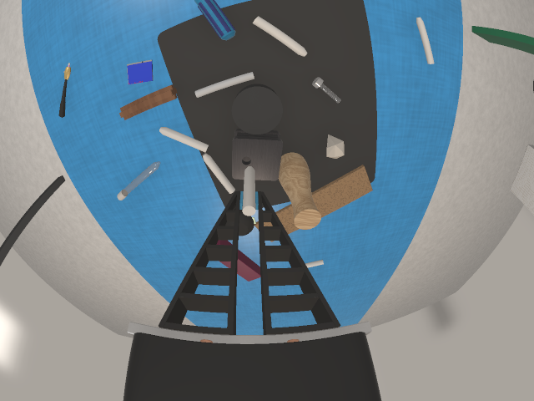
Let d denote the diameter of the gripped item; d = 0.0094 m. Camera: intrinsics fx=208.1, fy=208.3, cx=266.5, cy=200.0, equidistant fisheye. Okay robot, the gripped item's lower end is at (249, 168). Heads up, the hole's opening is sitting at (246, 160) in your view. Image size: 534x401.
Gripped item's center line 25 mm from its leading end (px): (249, 183)
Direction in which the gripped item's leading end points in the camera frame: [-0.06, -0.62, 0.78]
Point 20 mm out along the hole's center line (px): (246, 170)
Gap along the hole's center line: 21.0 mm
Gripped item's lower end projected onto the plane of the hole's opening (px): (250, 158)
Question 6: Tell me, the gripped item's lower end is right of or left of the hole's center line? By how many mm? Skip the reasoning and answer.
3.5 mm right
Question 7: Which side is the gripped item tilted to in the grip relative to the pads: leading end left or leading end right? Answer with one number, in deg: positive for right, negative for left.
0
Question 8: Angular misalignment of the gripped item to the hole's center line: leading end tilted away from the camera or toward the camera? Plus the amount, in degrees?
0°
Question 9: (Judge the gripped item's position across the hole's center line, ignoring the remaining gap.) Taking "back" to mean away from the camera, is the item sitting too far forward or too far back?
too far forward
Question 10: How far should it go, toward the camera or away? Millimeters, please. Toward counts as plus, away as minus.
-2.8 mm
